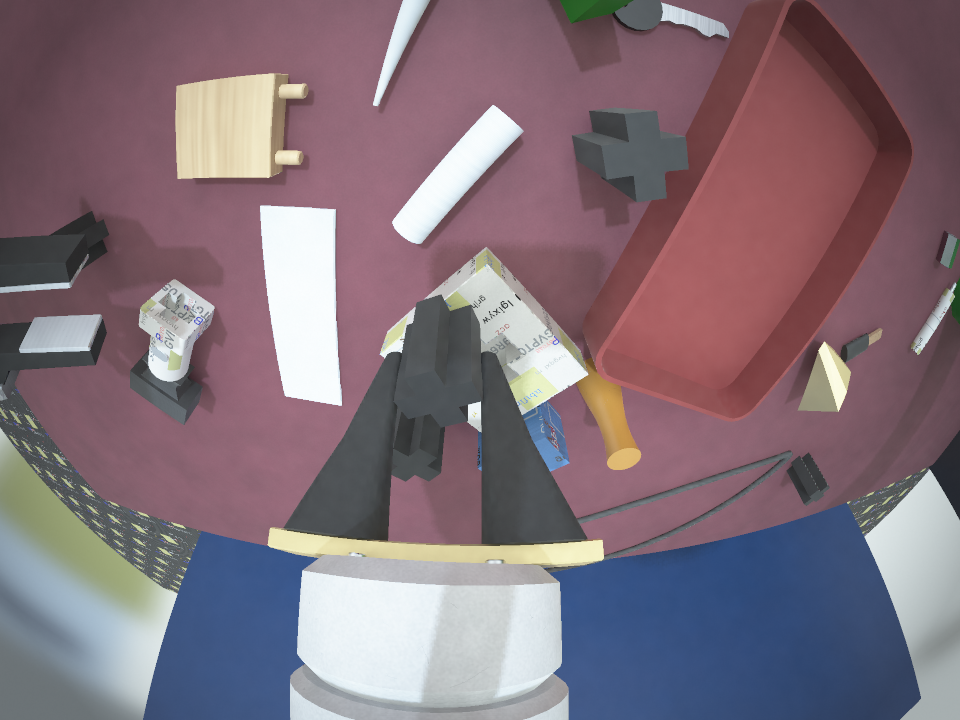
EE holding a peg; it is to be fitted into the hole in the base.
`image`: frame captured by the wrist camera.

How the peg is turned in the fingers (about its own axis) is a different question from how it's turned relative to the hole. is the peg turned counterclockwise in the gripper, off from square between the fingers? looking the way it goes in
yes

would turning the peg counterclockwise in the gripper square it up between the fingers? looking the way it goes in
no

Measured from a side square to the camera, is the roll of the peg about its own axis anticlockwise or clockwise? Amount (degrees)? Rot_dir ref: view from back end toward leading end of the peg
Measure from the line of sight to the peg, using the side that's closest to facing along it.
anticlockwise, 26.9°

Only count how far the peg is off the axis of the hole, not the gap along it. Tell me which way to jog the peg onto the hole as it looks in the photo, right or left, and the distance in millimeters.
Right, 17 millimeters

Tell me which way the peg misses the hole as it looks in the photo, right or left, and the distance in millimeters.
Left, 17 millimeters

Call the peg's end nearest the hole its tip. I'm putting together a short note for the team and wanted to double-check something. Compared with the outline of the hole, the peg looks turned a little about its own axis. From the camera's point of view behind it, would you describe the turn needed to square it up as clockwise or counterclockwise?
Counterclockwise

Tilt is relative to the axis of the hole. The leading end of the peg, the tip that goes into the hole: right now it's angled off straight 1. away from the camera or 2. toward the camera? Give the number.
2

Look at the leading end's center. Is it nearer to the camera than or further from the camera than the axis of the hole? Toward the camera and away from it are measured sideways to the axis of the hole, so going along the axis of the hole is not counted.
nearer

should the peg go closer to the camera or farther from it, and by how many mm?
farther from the camera, 20 mm

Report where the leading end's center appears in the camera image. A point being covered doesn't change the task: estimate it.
[443, 324]

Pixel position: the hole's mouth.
[484, 365]

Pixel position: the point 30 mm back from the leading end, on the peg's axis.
[439, 383]

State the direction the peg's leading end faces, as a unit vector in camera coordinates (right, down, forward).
[-0.02, -0.70, 0.71]

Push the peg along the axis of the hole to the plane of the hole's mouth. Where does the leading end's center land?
[443, 321]

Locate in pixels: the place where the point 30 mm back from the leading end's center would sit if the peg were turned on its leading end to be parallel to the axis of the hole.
[435, 374]
